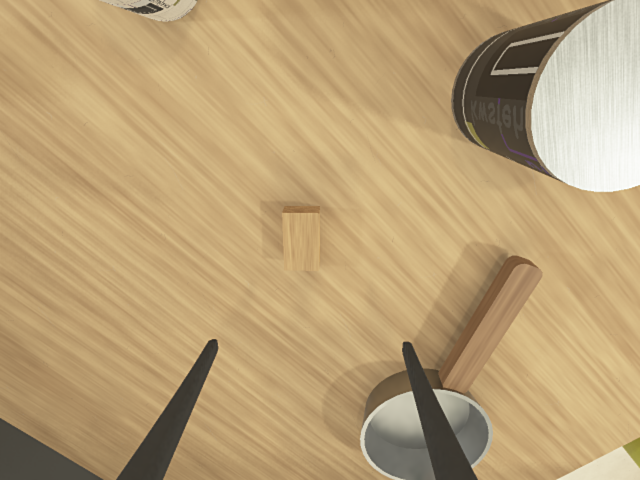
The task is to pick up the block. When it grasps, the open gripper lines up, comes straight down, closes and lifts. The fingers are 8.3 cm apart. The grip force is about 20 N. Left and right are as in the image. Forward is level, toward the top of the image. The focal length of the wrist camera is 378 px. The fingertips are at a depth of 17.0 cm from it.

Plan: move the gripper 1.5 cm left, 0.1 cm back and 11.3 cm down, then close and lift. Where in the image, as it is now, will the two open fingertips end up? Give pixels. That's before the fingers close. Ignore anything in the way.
[240, 246] and [354, 246]

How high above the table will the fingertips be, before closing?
1.9 cm

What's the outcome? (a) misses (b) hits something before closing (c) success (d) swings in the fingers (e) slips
a

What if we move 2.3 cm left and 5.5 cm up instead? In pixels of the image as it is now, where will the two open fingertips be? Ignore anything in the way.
[99, 452] and [359, 458]

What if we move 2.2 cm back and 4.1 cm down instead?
[241, 329] and [386, 330]
